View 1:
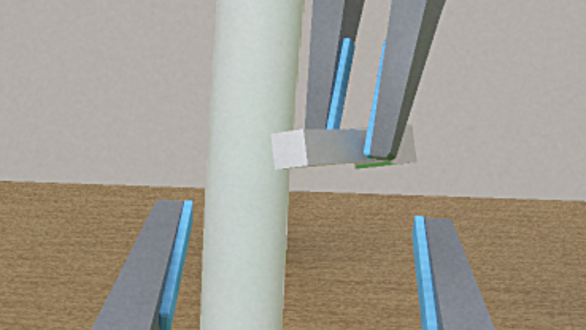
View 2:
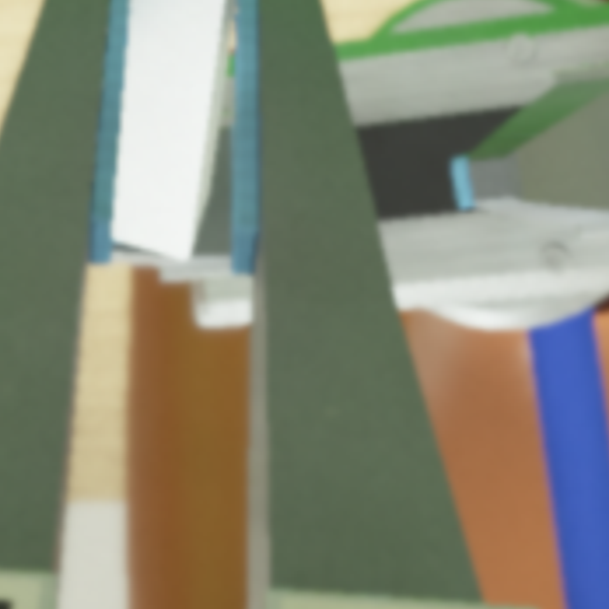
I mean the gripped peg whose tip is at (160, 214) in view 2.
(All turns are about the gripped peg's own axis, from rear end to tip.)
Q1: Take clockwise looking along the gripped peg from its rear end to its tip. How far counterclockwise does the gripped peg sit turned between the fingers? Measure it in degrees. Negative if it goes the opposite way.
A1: -13

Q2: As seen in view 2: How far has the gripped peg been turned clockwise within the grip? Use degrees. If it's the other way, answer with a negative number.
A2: +13

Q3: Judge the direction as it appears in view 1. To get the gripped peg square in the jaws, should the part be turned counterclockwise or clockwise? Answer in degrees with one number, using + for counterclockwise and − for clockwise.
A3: -13

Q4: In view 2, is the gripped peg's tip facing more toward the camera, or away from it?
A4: Away
